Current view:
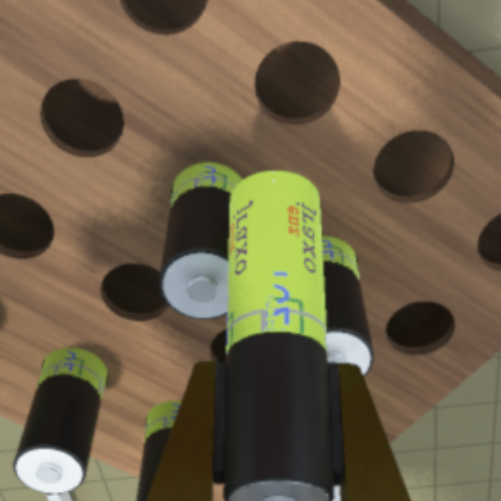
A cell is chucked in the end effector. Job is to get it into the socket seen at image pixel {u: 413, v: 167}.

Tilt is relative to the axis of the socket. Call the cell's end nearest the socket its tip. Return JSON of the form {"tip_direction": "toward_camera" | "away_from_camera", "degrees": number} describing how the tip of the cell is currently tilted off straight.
{"tip_direction": "toward_camera", "degrees": 19.7}
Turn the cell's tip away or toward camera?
away
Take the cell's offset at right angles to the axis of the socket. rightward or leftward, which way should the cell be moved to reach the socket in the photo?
rightward
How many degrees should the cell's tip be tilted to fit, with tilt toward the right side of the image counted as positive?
-5.6°
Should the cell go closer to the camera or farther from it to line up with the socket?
Farther
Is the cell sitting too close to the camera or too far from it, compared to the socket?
Too close
